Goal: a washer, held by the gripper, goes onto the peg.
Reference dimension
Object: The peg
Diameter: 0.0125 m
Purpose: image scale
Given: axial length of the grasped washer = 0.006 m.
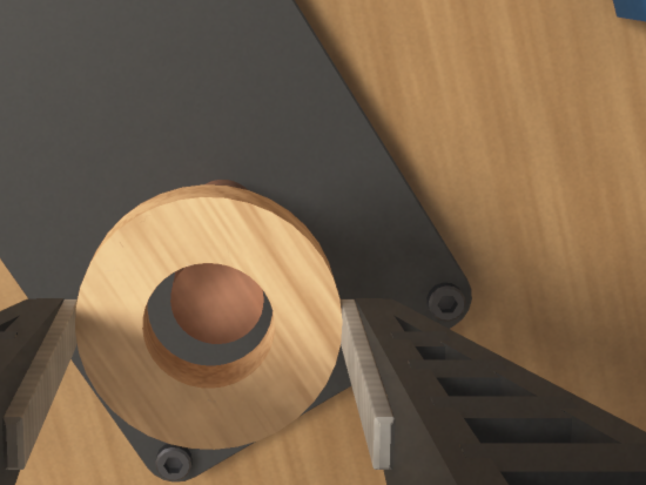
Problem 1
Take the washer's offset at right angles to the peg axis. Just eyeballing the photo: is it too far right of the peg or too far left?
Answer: It's too far left.
